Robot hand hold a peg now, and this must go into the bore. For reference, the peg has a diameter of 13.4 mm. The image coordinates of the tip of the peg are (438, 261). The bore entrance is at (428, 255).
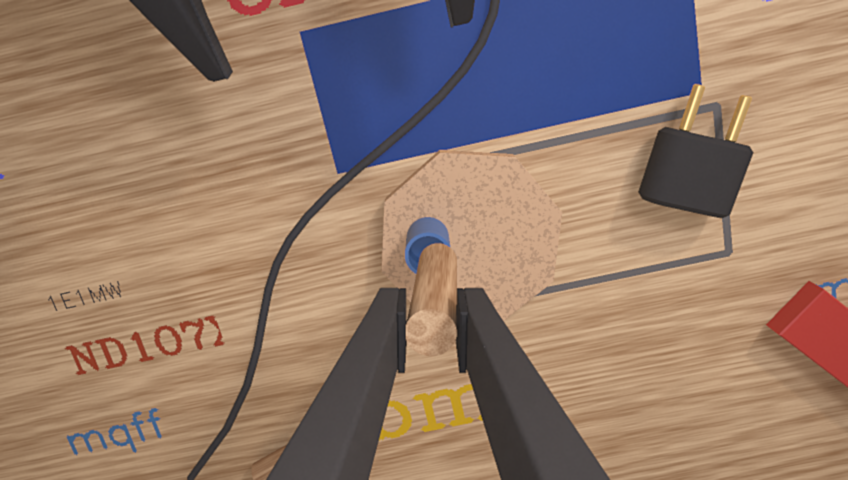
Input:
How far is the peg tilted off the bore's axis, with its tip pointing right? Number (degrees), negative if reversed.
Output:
3

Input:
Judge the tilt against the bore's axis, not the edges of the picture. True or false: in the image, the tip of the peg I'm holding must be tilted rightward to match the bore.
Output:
False

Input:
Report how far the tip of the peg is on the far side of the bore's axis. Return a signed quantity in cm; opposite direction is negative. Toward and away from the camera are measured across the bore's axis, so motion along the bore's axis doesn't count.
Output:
-0.16

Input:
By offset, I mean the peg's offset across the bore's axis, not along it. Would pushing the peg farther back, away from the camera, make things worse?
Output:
No
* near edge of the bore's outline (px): (427, 236)
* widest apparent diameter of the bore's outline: 40 px
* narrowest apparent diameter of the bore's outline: 38 px
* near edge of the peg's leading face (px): (437, 243)
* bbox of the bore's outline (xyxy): [408, 236, 447, 273]
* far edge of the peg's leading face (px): (438, 279)
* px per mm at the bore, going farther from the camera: 2.5
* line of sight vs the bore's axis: 18 deg
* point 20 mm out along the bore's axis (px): (428, 273)
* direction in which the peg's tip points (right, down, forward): [0.06, -0.29, 0.96]
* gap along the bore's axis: 1.28 cm
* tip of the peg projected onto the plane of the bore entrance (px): (437, 250)
